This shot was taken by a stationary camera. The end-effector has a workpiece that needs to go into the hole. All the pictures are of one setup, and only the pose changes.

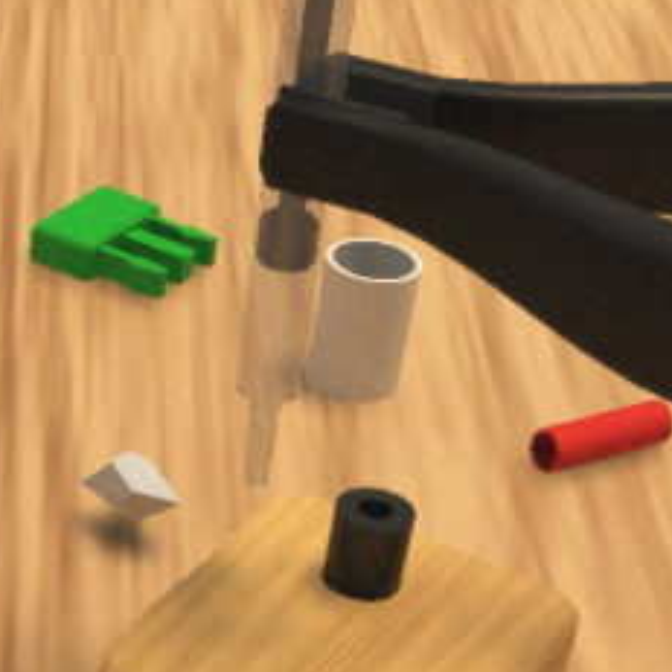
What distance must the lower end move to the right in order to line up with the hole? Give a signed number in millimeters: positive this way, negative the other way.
20.2
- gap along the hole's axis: 2.6 mm

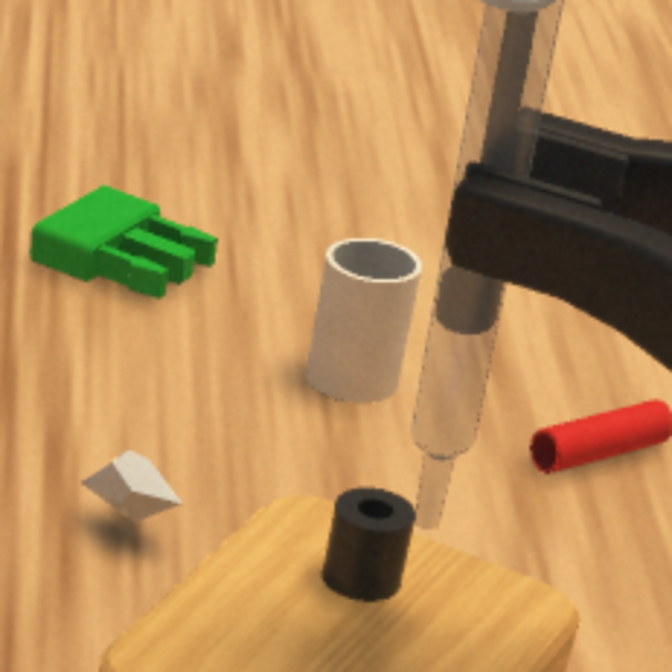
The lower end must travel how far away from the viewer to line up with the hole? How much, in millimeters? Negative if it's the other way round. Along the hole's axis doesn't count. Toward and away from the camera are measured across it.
5.6
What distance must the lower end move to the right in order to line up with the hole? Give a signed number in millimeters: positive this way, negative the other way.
-8.6
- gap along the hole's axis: 2.8 mm

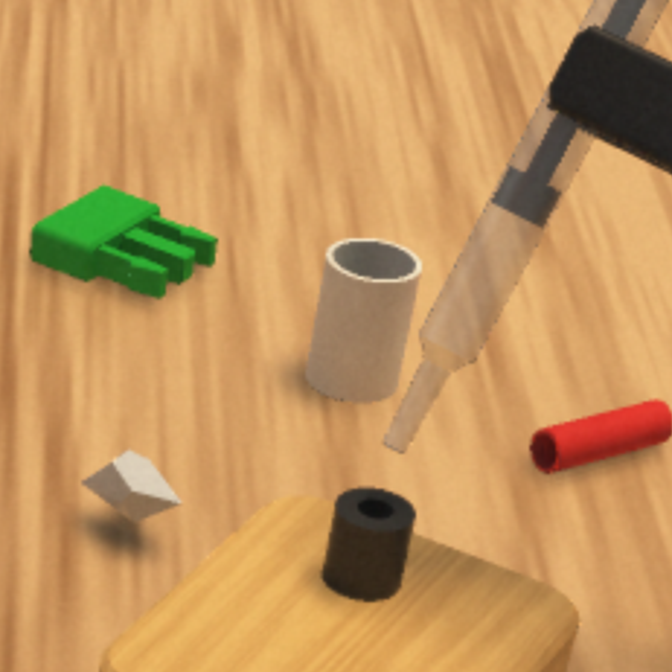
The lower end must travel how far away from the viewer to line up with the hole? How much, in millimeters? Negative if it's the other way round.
-2.2
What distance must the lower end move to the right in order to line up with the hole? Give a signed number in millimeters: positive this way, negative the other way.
-0.8
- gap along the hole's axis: 10.3 mm
